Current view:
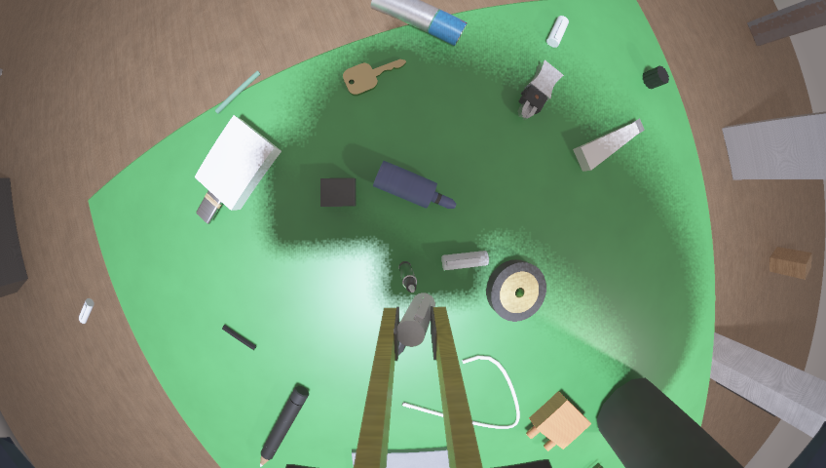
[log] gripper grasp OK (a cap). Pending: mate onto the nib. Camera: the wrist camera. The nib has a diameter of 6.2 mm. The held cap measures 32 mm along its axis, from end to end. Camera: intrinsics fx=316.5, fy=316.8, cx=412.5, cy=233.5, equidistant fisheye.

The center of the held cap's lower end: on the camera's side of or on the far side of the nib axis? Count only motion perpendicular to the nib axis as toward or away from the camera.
far side
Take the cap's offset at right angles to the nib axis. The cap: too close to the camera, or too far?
Too far
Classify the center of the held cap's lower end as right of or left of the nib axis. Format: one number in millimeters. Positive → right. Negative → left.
3.0
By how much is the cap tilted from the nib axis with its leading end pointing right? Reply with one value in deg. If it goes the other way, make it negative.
16
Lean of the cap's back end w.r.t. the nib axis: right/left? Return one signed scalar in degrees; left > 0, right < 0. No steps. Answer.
16
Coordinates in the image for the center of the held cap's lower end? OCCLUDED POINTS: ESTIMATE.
(423, 303)
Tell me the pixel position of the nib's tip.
(412, 291)
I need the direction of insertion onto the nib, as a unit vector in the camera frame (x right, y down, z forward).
[-0.09, -0.10, 0.99]
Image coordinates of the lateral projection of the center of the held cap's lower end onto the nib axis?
(416, 304)
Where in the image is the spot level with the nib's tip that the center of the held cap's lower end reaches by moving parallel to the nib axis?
(418, 290)
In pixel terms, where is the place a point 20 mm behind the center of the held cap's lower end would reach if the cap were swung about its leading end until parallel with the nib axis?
(429, 319)
